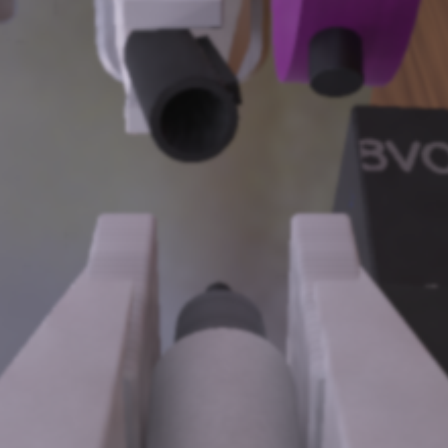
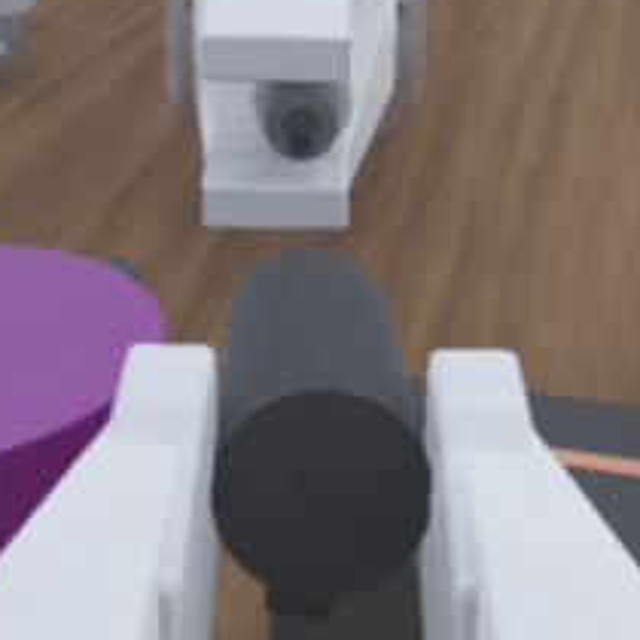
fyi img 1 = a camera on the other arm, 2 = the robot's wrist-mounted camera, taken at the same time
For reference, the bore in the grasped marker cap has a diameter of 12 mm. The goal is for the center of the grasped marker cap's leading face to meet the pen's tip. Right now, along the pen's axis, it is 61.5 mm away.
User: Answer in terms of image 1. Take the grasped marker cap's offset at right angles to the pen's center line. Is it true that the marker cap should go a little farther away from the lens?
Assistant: No

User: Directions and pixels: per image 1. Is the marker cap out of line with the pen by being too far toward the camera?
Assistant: No

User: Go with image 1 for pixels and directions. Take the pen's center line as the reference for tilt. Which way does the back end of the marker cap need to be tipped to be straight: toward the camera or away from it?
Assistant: The back end needs to be tipped toward the camera.

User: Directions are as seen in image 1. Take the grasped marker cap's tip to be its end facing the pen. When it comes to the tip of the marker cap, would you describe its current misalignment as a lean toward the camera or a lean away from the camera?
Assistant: Toward

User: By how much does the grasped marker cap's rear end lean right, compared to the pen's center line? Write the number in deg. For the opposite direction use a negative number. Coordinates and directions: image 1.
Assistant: -10

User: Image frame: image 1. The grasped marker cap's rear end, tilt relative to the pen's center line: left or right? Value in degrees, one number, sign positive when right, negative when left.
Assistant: -10
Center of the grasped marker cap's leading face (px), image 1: (194, 121)
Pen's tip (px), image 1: (218, 294)
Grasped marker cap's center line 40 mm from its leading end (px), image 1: (162, 58)
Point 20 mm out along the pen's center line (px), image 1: (215, 219)
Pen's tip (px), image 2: (300, 144)
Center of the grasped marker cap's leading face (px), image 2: (307, 326)
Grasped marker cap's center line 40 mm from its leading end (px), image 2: (321, 481)
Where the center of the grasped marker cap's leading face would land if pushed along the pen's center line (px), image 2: (315, 122)
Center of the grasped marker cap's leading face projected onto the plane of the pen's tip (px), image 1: (193, 308)
